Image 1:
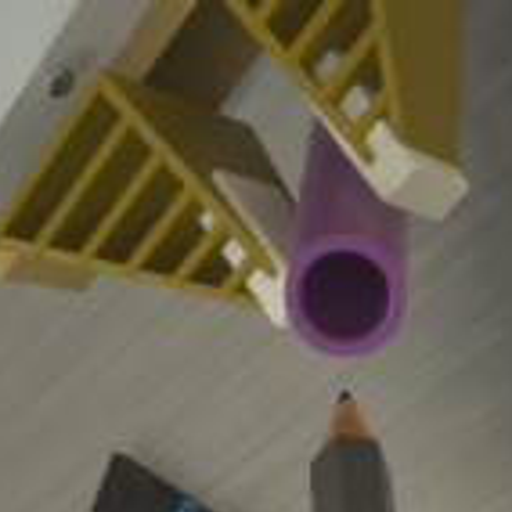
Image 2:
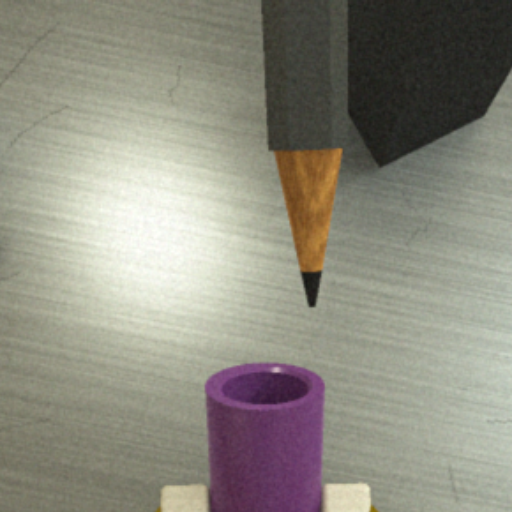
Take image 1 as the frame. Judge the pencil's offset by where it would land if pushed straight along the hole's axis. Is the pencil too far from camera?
Yes
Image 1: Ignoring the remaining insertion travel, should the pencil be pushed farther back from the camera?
No.
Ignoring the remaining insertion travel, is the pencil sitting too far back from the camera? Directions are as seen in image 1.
Yes.
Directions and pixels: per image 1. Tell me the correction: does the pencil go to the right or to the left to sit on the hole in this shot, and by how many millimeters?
To the left, 1 millimeter
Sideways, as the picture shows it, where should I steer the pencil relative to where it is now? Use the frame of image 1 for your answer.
Further left
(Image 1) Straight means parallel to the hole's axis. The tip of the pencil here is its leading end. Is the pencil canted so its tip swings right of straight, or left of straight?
Left
